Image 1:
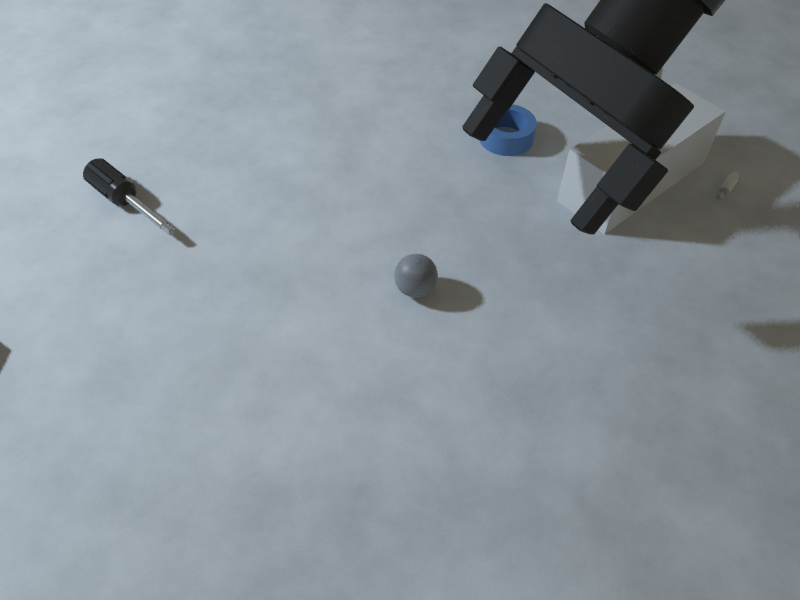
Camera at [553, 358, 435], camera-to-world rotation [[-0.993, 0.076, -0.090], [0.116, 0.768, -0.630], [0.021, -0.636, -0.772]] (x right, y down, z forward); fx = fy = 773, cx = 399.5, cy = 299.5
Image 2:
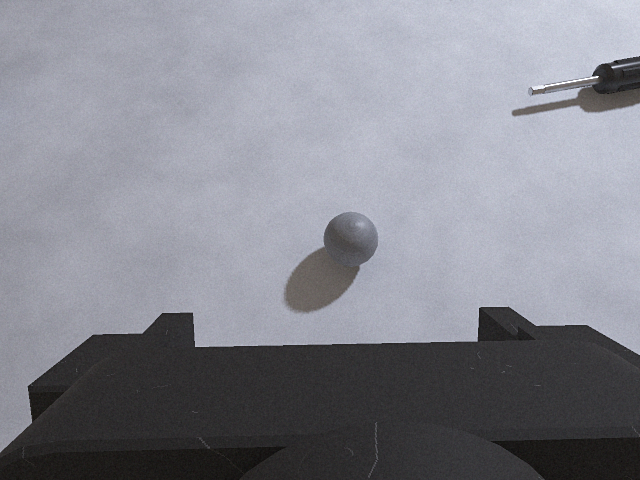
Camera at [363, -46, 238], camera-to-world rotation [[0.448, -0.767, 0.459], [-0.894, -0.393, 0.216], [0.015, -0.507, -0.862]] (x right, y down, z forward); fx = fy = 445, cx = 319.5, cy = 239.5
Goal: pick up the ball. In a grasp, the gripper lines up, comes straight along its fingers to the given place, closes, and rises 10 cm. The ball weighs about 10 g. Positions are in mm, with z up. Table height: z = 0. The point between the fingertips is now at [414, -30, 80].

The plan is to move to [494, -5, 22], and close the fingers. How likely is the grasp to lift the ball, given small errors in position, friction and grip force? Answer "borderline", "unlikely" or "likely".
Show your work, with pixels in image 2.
Open fingertips: [261, 228] and [440, 225]
Their height above the table: 22 mm
Way in: clear.
The fingers overlap it by 14 mm from their tips.
Width at the pads: 30 mm
Once gripped, the pads press on it about 15° from head-on.
Weight: about 10 g
Center of mass: [350, 239]
The pads can hold that.
Answer: likely
